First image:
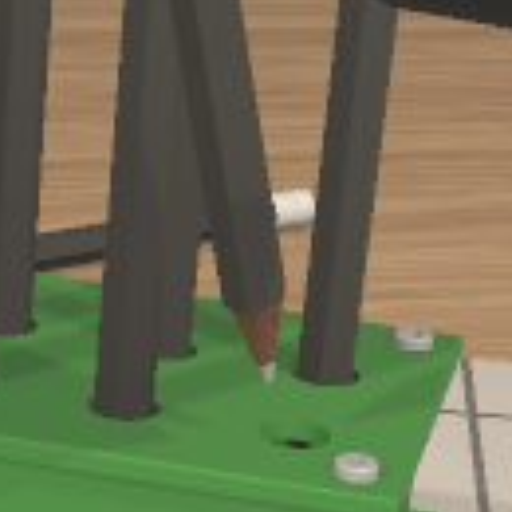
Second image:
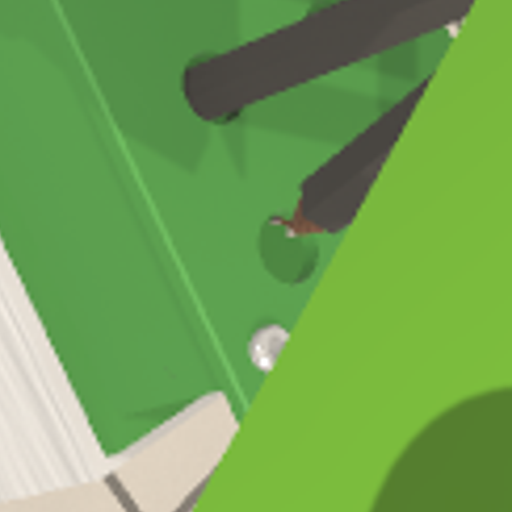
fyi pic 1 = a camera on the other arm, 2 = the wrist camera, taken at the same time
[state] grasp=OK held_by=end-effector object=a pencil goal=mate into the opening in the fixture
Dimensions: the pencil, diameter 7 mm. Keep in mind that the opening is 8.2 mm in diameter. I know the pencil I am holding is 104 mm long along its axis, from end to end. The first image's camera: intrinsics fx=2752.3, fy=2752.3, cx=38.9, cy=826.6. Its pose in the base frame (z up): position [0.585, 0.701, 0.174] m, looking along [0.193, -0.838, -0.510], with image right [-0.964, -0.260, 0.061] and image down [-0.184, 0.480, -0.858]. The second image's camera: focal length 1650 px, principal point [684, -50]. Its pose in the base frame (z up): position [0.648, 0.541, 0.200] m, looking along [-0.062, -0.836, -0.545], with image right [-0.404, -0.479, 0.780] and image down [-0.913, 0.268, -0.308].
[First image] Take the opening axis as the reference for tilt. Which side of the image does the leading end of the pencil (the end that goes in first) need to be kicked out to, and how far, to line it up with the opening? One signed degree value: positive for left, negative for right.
14°
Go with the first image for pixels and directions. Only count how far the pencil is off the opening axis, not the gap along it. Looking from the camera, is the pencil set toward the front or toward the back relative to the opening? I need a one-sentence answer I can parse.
It is set toward the front.
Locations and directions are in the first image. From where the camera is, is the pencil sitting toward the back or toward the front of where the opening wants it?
front
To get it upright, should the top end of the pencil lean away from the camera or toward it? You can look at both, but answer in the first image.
away
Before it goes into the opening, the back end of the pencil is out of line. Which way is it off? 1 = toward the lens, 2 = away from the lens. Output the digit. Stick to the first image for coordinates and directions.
1
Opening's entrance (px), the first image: [293, 433]
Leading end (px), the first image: [269, 381]
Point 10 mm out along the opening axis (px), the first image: [304, 347]
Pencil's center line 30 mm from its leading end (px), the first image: [225, 120]
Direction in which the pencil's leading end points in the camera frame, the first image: [0.20, 0.77, 0.60]
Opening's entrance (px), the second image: [288, 246]
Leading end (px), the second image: [289, 233]
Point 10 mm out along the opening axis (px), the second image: [350, 227]
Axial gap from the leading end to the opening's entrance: 7.8 mm
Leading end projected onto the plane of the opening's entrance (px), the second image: [241, 248]
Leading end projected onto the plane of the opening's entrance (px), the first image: [261, 449]
